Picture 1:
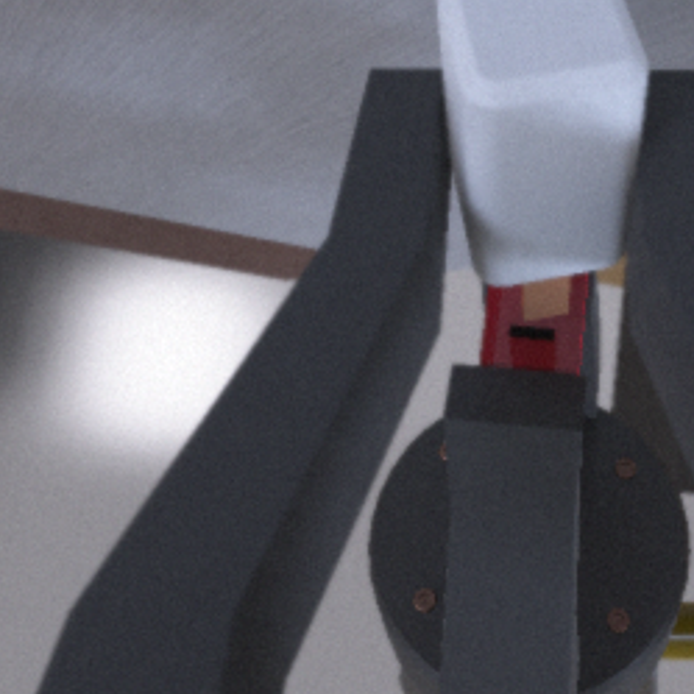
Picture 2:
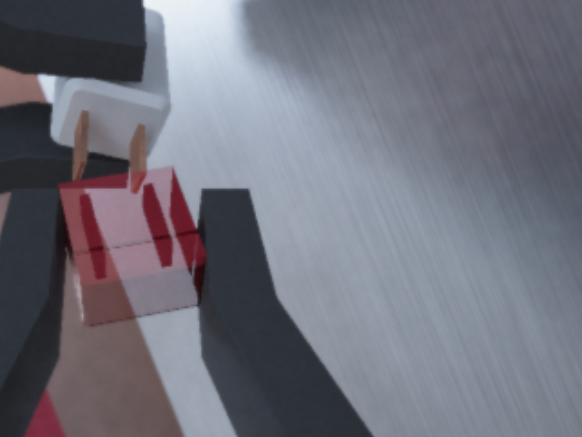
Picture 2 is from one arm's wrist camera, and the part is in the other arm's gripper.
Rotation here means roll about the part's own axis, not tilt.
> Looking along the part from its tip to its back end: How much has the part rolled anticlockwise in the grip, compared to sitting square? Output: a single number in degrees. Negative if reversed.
-12

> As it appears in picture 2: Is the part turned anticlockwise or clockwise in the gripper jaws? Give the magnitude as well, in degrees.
12° clockwise
